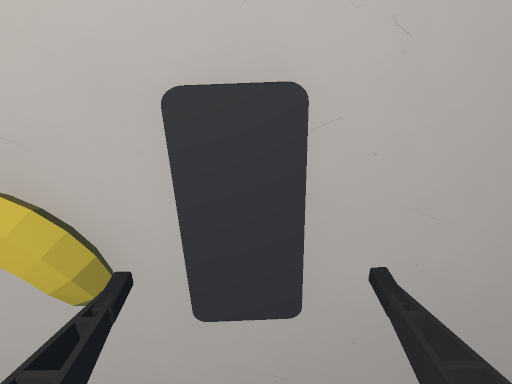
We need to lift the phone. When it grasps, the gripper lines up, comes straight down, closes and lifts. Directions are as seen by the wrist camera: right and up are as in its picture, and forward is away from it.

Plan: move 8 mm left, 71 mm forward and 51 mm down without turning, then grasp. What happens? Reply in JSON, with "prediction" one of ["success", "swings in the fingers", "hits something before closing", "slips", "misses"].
{"prediction": "misses"}
